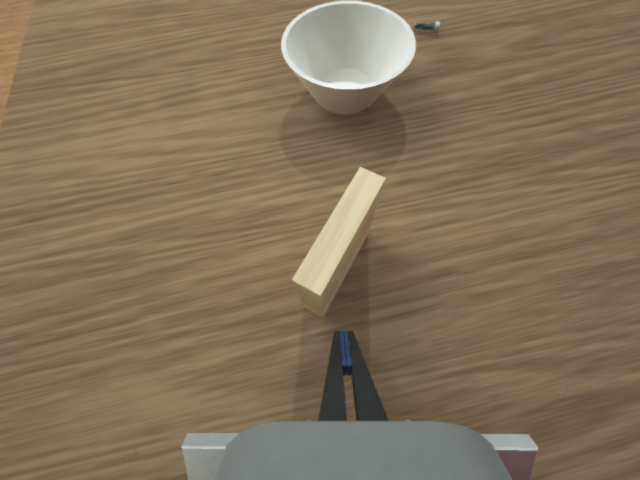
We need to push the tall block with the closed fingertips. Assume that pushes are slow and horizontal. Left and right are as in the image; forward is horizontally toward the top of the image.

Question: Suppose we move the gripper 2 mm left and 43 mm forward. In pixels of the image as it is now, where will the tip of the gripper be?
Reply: (339, 268)

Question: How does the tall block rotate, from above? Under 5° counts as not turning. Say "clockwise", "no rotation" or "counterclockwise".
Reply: clockwise
